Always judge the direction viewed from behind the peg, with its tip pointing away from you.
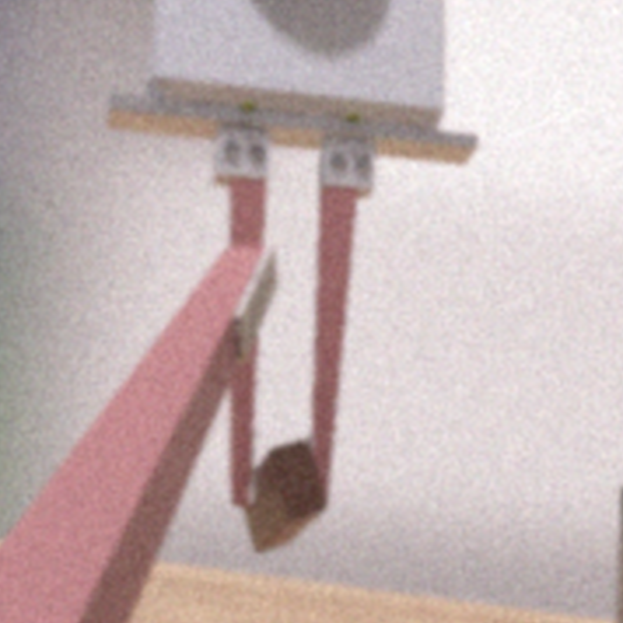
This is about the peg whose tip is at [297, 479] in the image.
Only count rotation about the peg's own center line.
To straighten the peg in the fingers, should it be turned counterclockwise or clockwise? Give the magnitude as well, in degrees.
counterclockwise, 19 degrees
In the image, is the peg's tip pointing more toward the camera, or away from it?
toward
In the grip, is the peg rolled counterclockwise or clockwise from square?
clockwise
